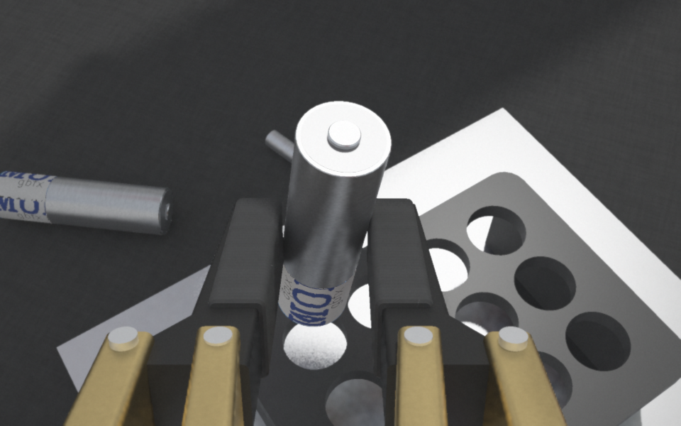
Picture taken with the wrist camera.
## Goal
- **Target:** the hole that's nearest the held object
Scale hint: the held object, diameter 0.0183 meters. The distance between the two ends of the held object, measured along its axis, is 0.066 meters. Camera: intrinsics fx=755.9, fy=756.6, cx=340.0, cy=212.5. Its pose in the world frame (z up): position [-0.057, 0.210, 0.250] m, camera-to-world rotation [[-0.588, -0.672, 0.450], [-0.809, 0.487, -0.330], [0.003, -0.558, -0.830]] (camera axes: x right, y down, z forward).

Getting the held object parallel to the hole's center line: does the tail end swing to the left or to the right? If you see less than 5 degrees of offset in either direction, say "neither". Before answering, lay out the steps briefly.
Tip at x=311, y=295
50 mm back along its center line: x=334, y=183
If it were straight, that would be at x=305, y=181
The difference has a component of 29.4 px to the right
At about 4.89 px/mm, that's 29.4 / 4.89 = 6.0 mm
Its tail end leans asin(6.0 / 50) = 7° that way, so its tip points to the left
So: left
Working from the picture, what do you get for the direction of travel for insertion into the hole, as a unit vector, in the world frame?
[0.00, 0.00, -1.00]
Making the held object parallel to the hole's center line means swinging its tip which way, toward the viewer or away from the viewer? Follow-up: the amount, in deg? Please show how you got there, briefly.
If it were straight, the held object would be seen about 28° from end-on
It's seen about 28° from end-on
Its tail end leans 28 - 28 = 0°
So: 0 degrees
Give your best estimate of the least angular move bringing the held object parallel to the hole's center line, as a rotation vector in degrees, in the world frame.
[-5, 4, 0]
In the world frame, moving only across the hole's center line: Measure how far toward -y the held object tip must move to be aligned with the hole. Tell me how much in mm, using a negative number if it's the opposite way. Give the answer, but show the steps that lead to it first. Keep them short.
Move to the right ≈ 0.1 mm, along [-0.53, -0.85, 0.00]
Move away from the viewer ≈ 0.1 mm, along [0.85, -0.53, 0.00]
y: 0.1 × -0.85 + 0.1 × -0.53 = -0.1 mm
So: 0.1
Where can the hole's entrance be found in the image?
x=314, y=338
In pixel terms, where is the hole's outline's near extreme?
x=316, y=369
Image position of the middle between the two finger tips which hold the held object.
x=325, y=231
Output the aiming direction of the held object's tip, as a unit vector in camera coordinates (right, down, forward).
[-0.12, 0.55, 0.83]
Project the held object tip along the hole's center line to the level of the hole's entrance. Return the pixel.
x=314, y=339
